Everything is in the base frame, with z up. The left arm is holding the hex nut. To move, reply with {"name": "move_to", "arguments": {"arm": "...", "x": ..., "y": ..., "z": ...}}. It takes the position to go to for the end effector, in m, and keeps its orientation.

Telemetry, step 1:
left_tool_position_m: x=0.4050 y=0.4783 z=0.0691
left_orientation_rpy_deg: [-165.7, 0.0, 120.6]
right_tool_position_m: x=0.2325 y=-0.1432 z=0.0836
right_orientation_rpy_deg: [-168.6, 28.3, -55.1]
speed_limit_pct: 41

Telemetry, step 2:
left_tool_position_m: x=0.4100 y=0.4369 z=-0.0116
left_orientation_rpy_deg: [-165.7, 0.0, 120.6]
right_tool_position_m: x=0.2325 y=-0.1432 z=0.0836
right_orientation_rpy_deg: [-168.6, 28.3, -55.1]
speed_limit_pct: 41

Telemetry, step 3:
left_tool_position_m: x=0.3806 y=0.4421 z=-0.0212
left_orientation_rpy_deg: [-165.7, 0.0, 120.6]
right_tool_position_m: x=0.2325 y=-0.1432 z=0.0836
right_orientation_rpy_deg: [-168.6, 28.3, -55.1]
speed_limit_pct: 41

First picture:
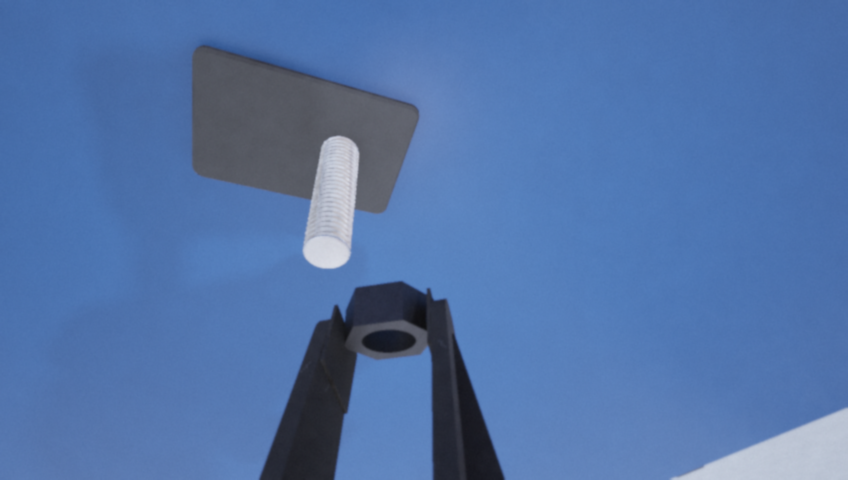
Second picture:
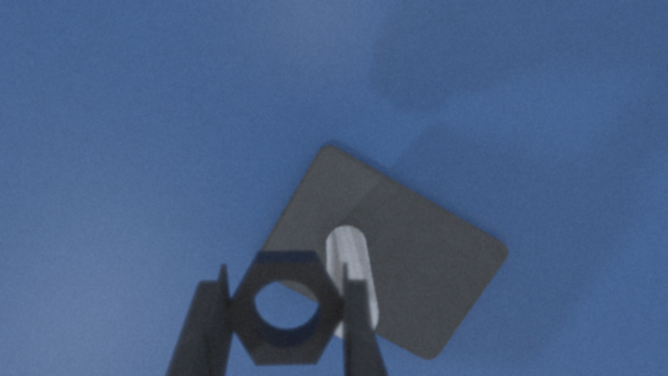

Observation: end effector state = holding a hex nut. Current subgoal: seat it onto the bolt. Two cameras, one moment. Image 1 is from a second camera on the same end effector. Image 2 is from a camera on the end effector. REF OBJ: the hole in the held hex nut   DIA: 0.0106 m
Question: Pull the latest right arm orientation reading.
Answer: [-168.6, 28.3, -55.1]
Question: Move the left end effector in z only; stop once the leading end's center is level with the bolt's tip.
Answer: {"name": "move_to", "arguments": {"arm": "left", "x": 0.3806, "y": 0.4421, "z": -0.0302}}
